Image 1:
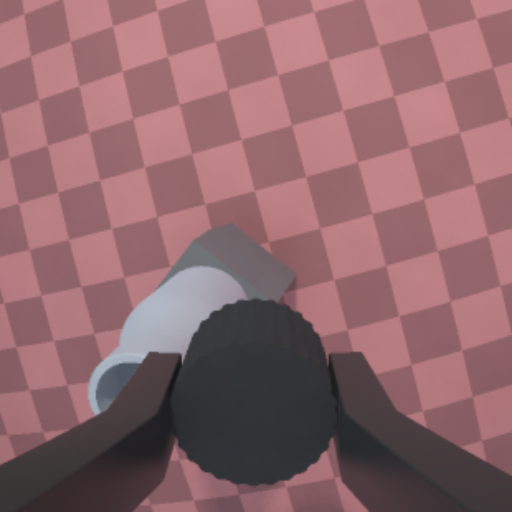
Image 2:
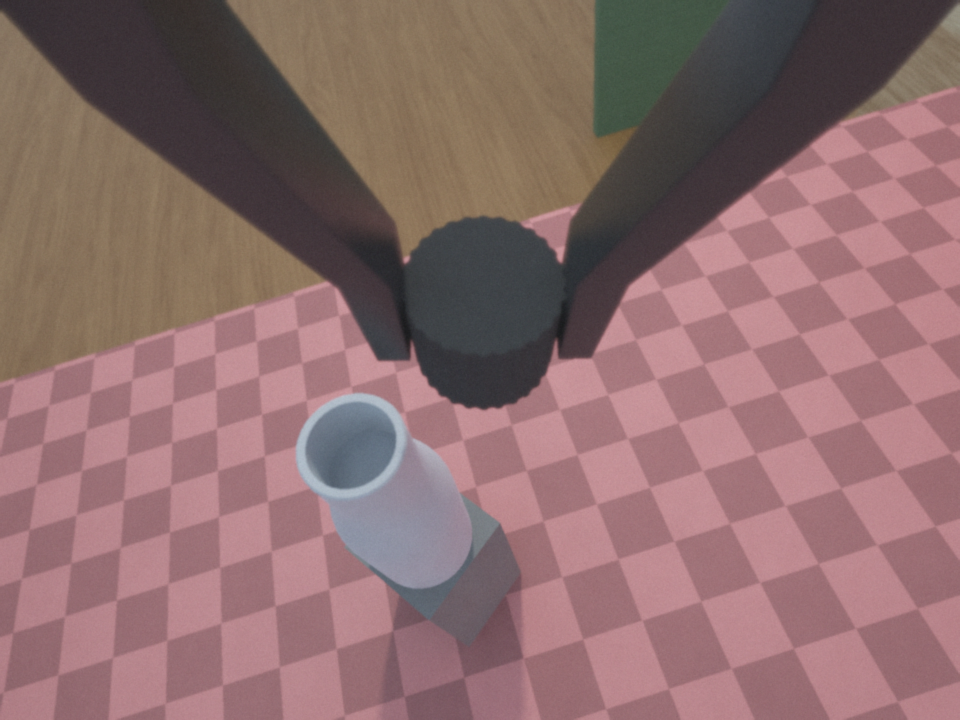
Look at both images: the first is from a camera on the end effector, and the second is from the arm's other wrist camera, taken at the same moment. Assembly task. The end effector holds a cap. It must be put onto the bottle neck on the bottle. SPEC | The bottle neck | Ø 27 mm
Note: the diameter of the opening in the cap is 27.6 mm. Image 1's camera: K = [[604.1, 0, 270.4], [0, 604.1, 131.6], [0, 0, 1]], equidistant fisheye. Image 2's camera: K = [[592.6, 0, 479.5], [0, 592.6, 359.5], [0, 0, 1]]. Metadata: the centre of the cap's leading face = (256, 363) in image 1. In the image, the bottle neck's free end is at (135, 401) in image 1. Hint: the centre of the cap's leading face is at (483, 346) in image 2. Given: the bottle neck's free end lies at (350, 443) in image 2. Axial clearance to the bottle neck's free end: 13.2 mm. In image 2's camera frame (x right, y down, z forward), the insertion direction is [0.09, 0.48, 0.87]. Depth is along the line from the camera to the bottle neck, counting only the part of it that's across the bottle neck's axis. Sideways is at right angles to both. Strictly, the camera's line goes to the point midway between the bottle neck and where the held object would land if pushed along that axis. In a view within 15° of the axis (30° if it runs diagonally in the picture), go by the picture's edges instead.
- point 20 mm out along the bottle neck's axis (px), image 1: (111, 432)
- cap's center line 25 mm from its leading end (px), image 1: (253, 413)
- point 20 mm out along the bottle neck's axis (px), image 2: (323, 409)
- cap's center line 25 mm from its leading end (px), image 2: (483, 287)
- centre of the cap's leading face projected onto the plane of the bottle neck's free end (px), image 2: (488, 373)
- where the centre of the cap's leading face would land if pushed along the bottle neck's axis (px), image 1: (261, 345)

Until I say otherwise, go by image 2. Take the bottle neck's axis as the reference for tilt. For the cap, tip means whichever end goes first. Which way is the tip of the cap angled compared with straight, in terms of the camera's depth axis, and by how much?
Away from the camera, 5°

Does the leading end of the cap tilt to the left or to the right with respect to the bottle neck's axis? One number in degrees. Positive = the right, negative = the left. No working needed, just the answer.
-3

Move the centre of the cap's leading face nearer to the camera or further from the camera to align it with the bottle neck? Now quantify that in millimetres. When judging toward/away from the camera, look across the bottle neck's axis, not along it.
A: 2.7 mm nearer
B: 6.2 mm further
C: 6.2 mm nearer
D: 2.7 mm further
A

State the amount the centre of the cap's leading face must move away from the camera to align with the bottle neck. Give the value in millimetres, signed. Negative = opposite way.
-2.7

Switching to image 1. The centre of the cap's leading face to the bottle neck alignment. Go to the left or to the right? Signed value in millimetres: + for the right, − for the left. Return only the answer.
-20.6

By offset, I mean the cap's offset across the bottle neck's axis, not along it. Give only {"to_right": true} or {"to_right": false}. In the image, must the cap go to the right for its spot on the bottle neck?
{"to_right": false}

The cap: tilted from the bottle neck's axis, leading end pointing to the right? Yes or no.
no

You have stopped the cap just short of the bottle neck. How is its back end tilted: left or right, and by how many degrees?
Right, 5°
